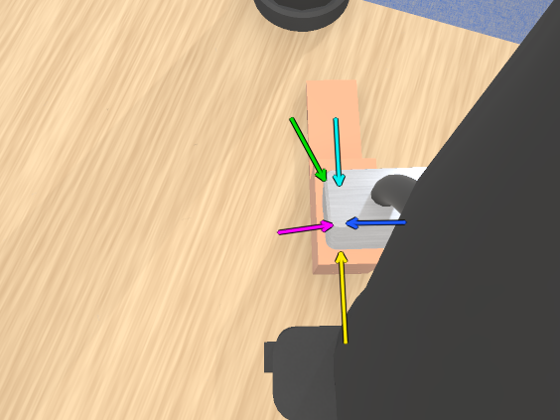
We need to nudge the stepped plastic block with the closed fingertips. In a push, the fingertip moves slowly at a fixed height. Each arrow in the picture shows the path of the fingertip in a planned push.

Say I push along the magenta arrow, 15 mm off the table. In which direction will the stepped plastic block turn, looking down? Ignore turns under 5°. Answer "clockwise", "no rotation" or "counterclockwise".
counterclockwise

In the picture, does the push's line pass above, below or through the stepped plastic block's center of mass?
Below it

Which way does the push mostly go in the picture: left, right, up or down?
right
